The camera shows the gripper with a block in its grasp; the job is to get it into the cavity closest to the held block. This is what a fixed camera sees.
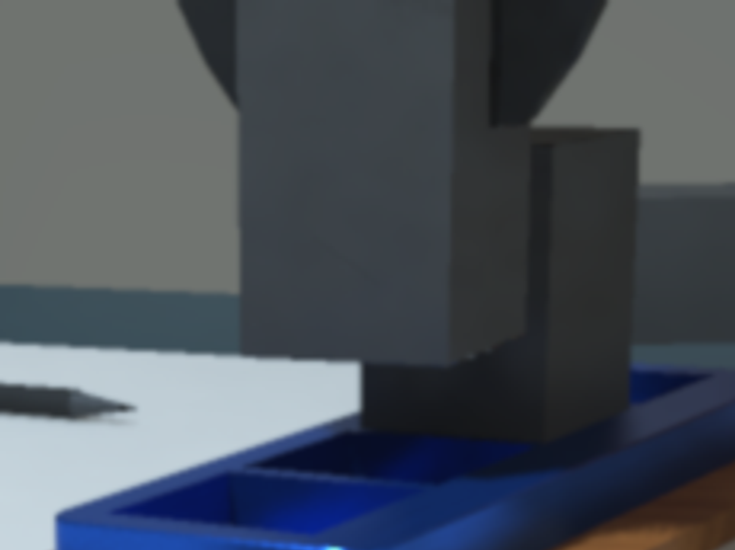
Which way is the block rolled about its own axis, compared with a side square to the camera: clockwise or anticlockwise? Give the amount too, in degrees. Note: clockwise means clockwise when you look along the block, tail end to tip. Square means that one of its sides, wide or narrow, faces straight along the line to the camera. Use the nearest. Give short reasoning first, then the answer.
Across its tip, its midline runs from (285, 342) to (487, 351)
Square to the camera, that would run from (276, 348) to (494, 344)
So it's rolled about 22° clockwise
Answer: 22 degrees clockwise
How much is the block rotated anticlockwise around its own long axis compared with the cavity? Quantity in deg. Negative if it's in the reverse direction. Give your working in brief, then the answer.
Across its tip, its midline runs from (285, 342) to (487, 351)
Matched to the cavity, that would run from (290, 341) to (483, 352)
So it's rolled about 6° anticlockwise
Answer: 6
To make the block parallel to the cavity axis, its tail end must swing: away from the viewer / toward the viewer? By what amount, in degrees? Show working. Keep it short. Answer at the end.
If it were straight, the block would be seen about 82° from end-on
It's seen about 82° from end-on
Its tail end leans 82 - 82 = 0°
Answer: 0 degrees
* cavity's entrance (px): (389, 456)
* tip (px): (384, 346)
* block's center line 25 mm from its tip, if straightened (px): (386, 192)
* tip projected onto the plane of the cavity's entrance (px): (384, 458)
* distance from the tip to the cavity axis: 1.9 mm
